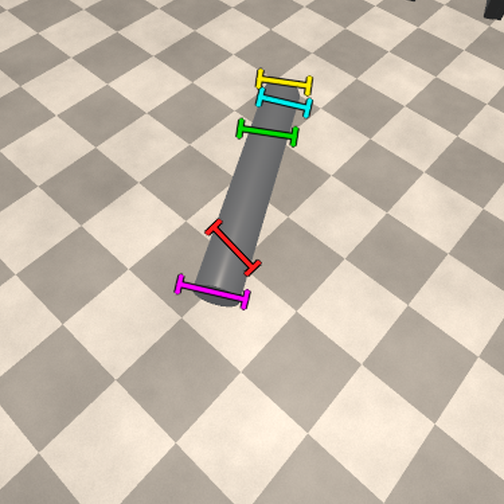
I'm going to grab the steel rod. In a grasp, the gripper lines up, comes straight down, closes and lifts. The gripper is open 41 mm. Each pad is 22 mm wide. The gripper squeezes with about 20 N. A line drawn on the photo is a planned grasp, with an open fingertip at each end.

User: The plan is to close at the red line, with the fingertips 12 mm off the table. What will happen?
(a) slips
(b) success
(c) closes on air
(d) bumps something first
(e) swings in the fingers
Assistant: d
